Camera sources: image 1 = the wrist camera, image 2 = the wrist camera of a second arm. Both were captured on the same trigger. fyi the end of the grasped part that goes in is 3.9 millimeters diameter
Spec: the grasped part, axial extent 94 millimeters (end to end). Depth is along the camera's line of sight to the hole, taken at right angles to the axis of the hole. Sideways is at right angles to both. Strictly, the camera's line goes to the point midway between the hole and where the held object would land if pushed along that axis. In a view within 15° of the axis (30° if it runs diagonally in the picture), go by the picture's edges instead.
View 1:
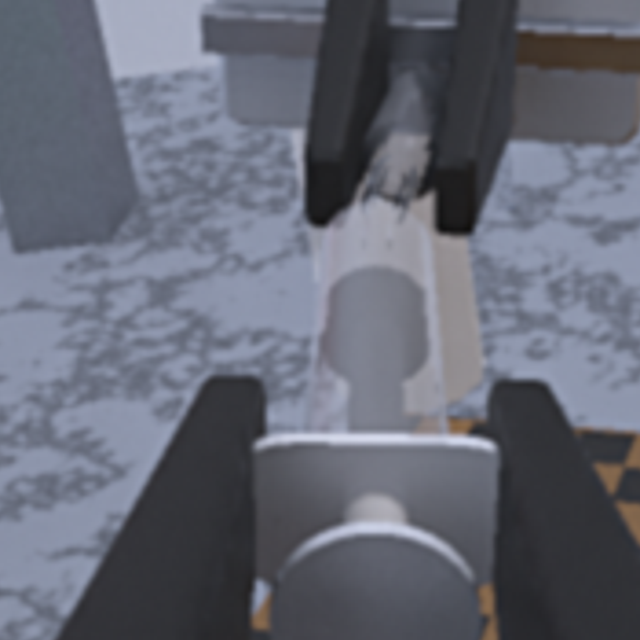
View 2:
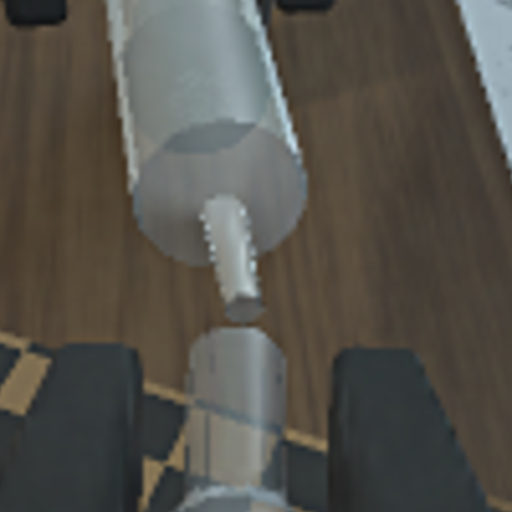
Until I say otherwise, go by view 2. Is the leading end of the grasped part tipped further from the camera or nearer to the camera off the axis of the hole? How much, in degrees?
nearer, 5 degrees
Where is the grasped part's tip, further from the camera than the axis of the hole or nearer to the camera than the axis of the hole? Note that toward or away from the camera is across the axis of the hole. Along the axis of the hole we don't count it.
nearer
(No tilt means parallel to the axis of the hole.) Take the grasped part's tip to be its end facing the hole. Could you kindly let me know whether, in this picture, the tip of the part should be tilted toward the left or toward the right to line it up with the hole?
The tip should be tilted toward the left.
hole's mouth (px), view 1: (384, 204)
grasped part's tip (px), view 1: (376, 205)
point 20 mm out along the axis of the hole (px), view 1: (367, 248)
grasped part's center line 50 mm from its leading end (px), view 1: (376, 371)
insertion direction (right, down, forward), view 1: [0.13, -0.27, 0.96]
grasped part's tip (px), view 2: (244, 308)
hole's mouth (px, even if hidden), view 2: (236, 361)
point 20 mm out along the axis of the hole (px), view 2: (237, 208)
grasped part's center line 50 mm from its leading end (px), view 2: (185, 28)
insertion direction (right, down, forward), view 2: [0.00, 0.56, -0.83]
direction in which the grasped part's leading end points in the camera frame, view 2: [0.13, 0.48, -0.87]
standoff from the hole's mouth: 4.8 mm
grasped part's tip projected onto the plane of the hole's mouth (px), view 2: (244, 348)
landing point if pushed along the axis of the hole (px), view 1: (380, 195)
